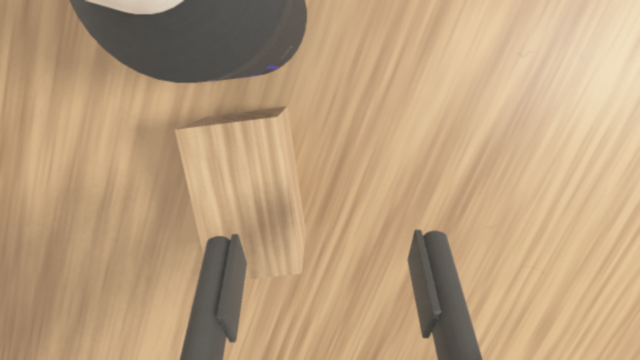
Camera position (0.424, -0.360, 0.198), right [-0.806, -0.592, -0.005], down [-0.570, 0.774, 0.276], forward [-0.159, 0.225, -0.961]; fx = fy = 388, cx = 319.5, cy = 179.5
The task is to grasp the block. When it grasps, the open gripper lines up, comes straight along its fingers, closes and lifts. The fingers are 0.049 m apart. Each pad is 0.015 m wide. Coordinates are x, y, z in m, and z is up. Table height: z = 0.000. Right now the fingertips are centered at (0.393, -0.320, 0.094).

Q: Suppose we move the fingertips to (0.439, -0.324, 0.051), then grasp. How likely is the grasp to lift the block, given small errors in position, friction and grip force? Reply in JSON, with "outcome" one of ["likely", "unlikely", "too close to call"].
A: {"outcome": "unlikely"}
